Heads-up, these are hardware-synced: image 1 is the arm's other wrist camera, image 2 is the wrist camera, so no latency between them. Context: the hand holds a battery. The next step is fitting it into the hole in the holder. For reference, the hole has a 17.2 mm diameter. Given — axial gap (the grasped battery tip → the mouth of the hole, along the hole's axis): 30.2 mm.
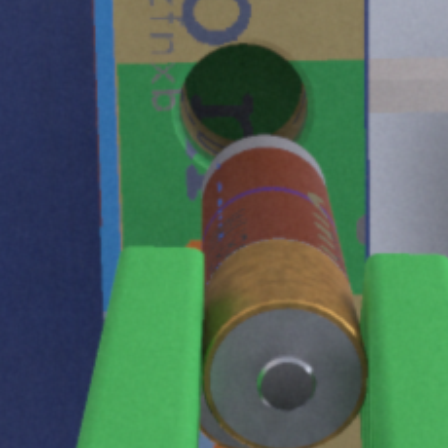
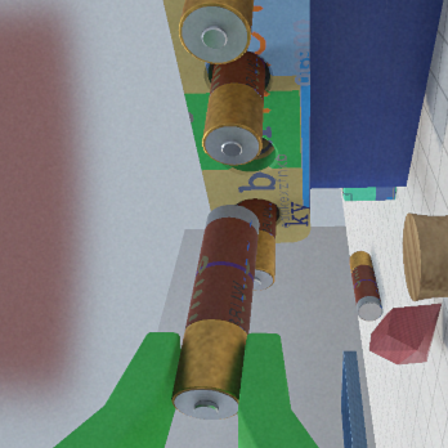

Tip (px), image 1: (263, 194)
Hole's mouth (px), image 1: (243, 108)
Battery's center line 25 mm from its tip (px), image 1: (273, 273)
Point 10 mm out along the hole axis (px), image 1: (242, 120)
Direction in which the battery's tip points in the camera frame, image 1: [-0.02, -0.29, 0.96]
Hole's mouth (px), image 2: (248, 155)
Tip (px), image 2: (233, 222)
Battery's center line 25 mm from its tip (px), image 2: (221, 300)
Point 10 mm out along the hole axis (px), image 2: (247, 179)
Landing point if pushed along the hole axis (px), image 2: (239, 144)
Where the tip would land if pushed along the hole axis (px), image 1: (261, 147)
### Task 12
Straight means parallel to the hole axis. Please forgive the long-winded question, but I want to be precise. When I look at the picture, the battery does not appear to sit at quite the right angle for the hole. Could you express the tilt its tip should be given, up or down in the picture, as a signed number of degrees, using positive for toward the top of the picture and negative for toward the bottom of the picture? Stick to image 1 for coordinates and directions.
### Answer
-6°
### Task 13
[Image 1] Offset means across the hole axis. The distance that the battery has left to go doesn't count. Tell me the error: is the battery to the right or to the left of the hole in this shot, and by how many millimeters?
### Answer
To the right, 2.4 millimeters
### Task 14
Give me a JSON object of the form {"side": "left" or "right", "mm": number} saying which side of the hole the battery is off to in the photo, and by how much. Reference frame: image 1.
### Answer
{"side": "right", "mm": 2.4}
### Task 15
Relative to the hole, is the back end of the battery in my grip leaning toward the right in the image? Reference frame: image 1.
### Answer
Yes
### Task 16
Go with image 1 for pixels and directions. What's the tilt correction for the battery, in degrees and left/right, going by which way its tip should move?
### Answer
2° right
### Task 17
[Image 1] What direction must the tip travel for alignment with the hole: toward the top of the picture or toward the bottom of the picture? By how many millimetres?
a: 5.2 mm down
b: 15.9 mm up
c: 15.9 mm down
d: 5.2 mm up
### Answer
d
